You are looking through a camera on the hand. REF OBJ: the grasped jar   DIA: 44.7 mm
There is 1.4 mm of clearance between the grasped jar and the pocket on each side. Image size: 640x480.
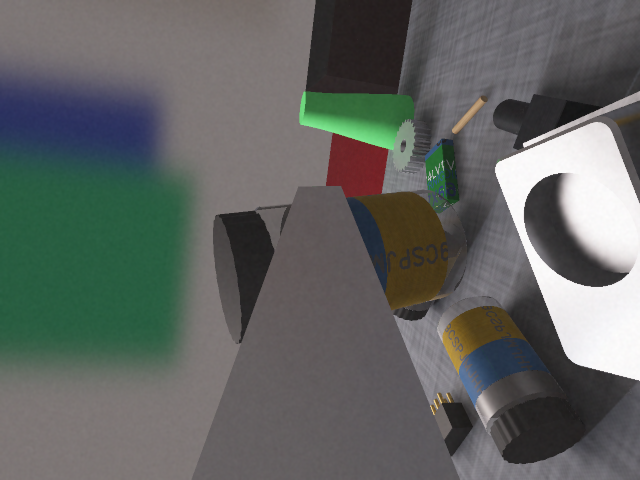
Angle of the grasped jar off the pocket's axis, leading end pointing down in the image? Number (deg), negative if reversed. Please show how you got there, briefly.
Leading end at [430, 243]
50 mm back along its center line: [319, 262]
If it were straight, that would be at [320, 289]
The difference has a component of 23.0 px up in the image
At about 2.69 px/mm, that's 23.0 / 2.69 = 8.6 mm
Its rear end leans asin(8.6 / 50) = 10° that way, so its leading end points down in the image
=> 10

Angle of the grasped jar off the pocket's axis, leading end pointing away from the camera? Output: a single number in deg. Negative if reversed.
11

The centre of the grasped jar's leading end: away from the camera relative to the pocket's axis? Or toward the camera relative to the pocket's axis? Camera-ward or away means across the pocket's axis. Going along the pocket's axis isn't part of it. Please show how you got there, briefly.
Leading end at [430, 243], pocket at [573, 230]
Gap along the axis ≈ 49.2 mm
Pushed straight in, it lands at [522, 204]
Its miss has a component of 30.9 px away from the camera
Scale that way ≈ 1.87 px/mm
Offset = 30.9 / 1.87 = 16.5 mm
=> Away

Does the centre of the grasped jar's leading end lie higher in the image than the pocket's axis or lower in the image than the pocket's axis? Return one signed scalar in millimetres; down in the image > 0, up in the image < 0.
-18.2

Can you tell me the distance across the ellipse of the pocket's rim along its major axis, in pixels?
129 px

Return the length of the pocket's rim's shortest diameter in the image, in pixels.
98 px

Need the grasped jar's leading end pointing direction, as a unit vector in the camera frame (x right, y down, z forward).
[0.91, -0.13, 0.39]

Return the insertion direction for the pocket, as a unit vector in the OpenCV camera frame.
[0.90, -0.35, 0.25]
